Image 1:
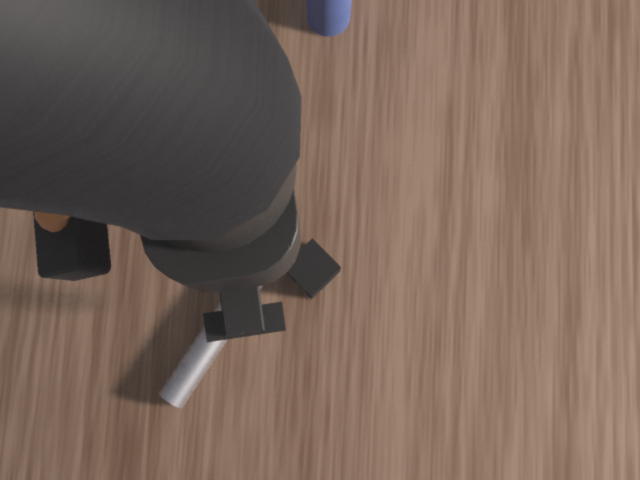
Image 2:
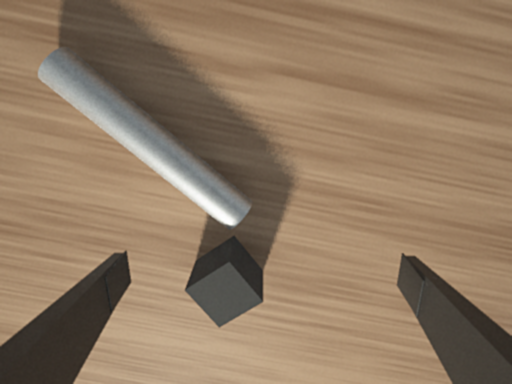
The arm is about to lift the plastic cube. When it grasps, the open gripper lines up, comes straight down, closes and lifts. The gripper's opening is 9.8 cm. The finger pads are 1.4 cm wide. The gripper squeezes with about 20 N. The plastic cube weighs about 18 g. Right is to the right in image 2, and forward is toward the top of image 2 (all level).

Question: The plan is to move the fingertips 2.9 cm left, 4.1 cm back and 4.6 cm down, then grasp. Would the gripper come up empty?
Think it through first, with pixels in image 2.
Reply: Open fingertips: [119, 285] and [300, 287]
Their height above the table: 1.0 cm
Way in: clear.
The fingers overlap it by 1.7 cm from their tips.
Width at the pads: 3.4 cm
Once gripped, the pads press on it about 10° from head-on.
Weight: about 18 g
Center of mass: [226, 279], 0.7 cm horizontally from the middle of where it's gripped
The pads can hold that.
Answer: No

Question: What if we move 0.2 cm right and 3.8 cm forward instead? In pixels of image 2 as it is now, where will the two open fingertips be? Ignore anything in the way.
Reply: [122, 167] and [422, 168]

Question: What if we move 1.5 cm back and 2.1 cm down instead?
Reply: [151, 270] and [375, 272]
